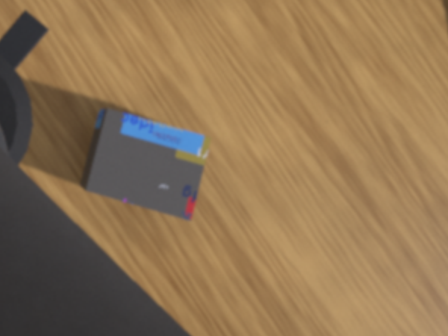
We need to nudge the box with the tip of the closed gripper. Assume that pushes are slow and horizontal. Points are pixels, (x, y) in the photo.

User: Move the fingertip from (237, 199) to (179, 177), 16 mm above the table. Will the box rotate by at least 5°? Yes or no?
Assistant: No

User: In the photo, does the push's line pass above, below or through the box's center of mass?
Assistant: Through it

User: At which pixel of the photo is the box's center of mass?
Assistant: (143, 162)
